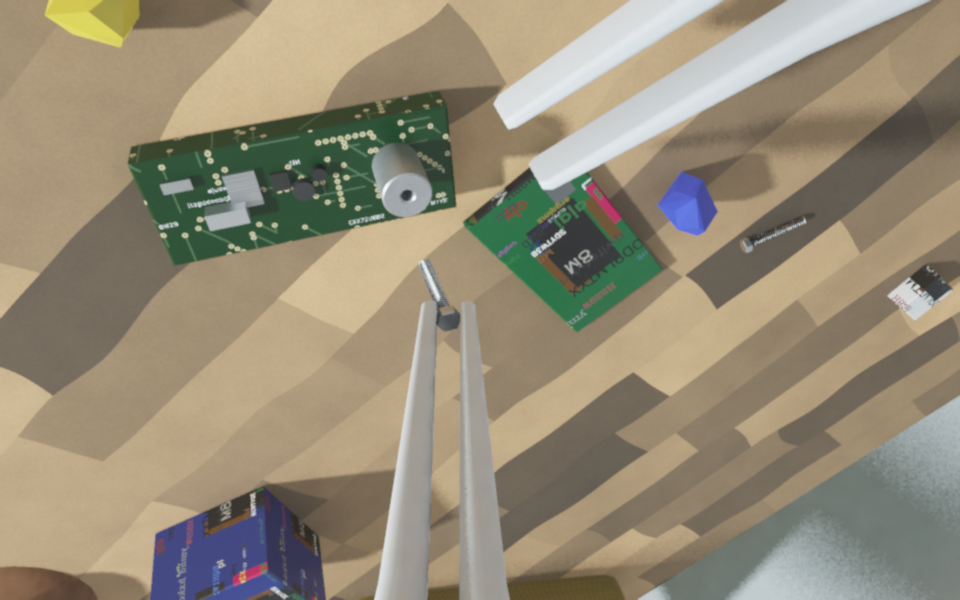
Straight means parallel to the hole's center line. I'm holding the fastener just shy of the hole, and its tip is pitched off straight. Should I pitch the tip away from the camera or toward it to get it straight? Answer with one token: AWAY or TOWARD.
TOWARD
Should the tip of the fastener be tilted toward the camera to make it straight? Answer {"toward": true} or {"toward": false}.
{"toward": true}
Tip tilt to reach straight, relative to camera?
7° toward the camera.
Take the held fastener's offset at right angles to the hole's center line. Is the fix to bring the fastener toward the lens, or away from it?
Toward the lens, 5.6 mm.
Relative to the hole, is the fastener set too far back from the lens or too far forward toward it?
Too far back from the lens, 5.6 mm.
